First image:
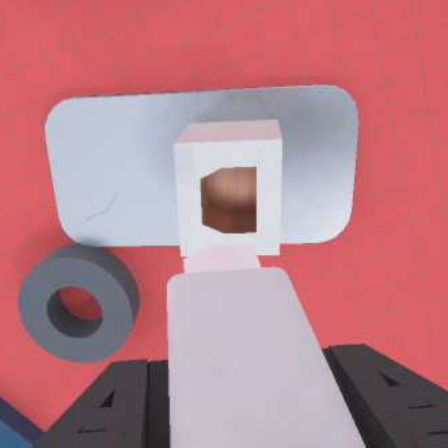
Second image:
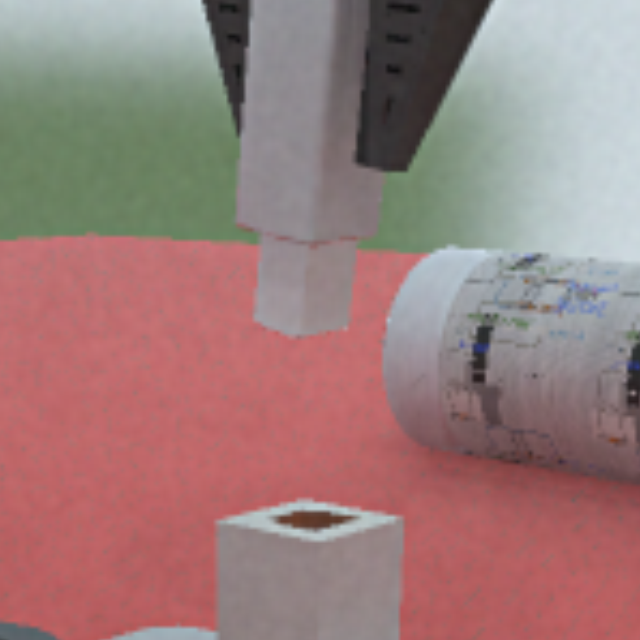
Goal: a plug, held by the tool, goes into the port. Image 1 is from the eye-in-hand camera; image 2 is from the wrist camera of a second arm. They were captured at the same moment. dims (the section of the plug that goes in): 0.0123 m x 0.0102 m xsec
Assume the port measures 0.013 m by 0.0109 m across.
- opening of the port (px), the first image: (228, 201)
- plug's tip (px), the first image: (218, 282)
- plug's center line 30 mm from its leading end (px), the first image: (243, 407)
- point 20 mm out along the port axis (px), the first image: (223, 231)
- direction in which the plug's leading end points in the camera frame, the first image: [-0.05, -0.53, 0.85]
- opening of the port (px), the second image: (311, 519)
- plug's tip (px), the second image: (297, 325)
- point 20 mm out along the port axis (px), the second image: (314, 394)
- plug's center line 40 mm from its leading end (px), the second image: (324, 47)
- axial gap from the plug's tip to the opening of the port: 31 mm
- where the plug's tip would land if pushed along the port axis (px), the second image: (293, 523)
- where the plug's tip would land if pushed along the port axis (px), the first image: (227, 223)
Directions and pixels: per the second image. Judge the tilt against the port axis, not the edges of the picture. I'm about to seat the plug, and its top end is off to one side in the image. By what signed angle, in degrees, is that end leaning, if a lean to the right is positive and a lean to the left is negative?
4°
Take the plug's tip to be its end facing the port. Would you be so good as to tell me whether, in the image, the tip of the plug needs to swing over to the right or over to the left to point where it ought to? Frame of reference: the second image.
It needs to swing 4° over to the right.
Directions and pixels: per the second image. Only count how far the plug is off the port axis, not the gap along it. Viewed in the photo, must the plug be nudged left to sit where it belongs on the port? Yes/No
No
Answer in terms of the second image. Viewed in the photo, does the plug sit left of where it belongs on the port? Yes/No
Yes
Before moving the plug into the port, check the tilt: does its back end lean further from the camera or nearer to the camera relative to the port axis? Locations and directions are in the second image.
nearer
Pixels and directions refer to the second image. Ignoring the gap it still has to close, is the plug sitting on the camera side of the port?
Yes
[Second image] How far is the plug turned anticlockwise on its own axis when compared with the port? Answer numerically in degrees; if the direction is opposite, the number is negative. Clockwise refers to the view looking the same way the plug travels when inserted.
0
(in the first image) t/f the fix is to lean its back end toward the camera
true
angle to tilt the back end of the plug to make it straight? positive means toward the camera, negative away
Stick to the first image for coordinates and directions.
+3°
